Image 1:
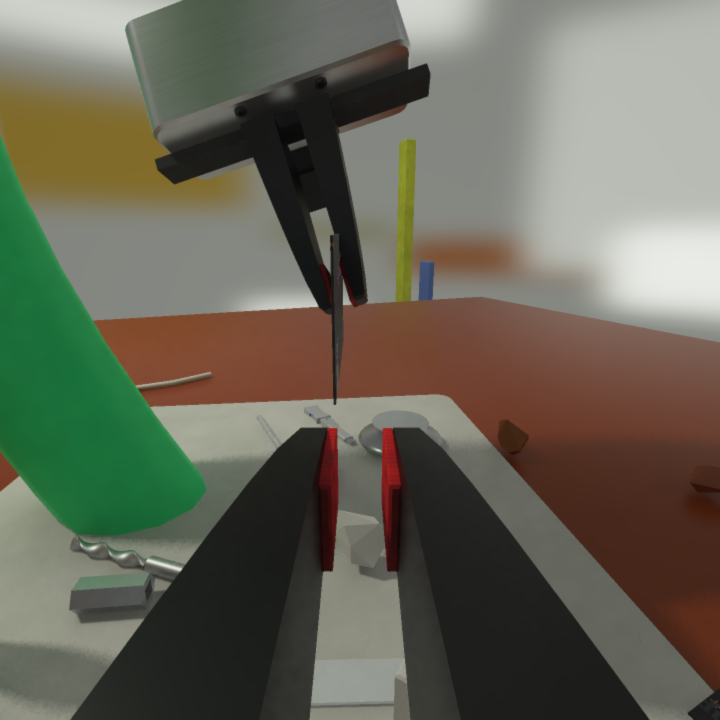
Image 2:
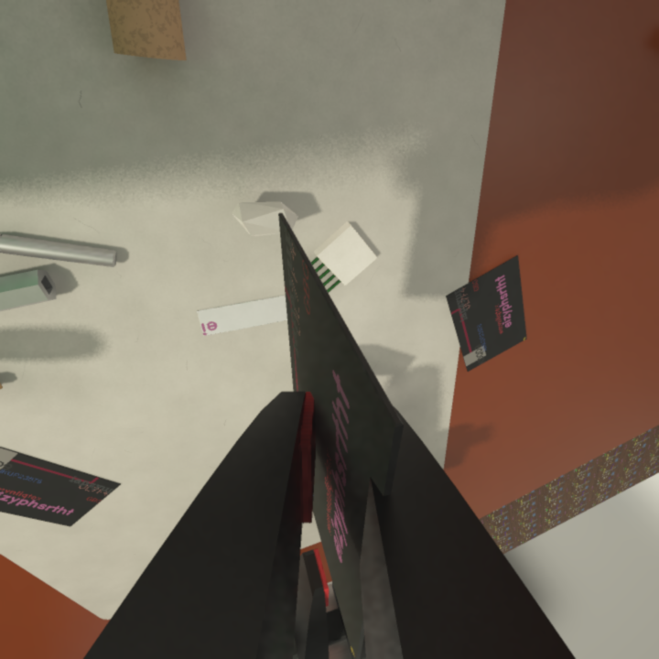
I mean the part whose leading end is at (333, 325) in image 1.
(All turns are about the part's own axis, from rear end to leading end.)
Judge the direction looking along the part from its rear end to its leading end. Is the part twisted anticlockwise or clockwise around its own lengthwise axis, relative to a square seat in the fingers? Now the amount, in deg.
17° anticlockwise

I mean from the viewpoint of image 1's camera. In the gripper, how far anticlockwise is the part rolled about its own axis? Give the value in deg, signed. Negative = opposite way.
-17

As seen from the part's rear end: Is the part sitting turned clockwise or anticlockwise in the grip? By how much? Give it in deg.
17° anticlockwise

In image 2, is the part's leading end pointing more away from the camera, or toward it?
away

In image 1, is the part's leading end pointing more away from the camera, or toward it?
toward

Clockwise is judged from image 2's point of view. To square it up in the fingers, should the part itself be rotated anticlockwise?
no
